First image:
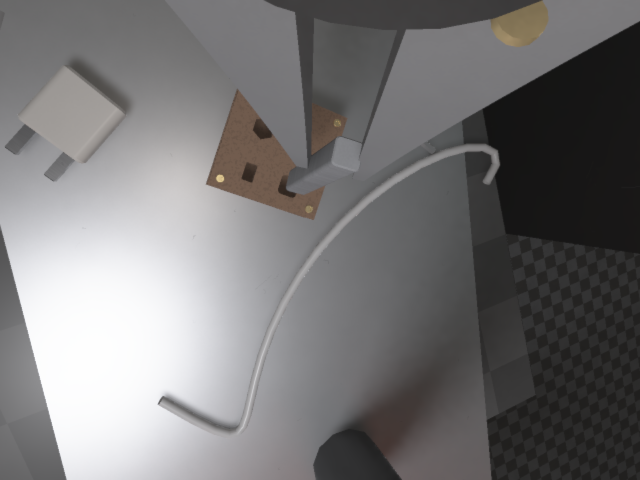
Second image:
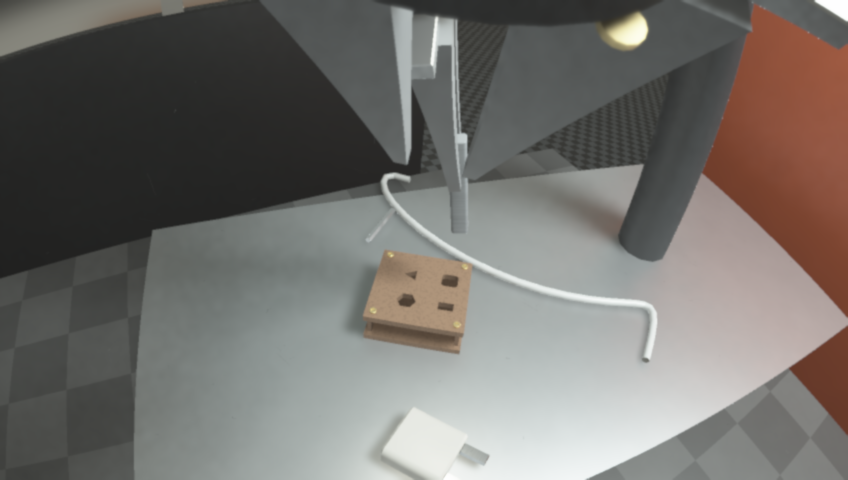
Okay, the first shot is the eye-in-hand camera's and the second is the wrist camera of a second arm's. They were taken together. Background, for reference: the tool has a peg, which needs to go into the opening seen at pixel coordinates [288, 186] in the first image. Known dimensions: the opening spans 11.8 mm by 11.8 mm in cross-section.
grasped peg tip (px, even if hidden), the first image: [297, 182]
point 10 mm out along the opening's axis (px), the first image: [292, 186]
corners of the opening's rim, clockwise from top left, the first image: [282, 173], [300, 180], [294, 198], [276, 192]
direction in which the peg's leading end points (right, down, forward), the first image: [-0.31, 0.03, 0.95]
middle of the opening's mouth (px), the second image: [449, 280]
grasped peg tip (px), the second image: [459, 228]
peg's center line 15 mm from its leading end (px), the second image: [459, 209]
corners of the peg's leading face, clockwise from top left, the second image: [452, 223], [467, 223], [467, 233], [452, 233]
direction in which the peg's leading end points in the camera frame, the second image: [0.07, 0.75, 0.66]
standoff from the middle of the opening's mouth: 55.6 mm
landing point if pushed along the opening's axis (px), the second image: [449, 290]
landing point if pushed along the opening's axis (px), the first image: [274, 183]
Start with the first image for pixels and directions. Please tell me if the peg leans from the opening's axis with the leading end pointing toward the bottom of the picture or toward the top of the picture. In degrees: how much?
down, 8°
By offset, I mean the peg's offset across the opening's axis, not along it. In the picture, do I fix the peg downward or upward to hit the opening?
Fix it downward in the picture.
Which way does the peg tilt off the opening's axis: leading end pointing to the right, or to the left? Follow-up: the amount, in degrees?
left, 1°
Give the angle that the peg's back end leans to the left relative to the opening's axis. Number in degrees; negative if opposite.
-1
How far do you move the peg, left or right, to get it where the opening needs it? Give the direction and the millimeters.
9.0 mm right
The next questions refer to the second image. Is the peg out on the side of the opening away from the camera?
No
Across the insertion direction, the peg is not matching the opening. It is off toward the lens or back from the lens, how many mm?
Toward the lens, 9.1 mm.
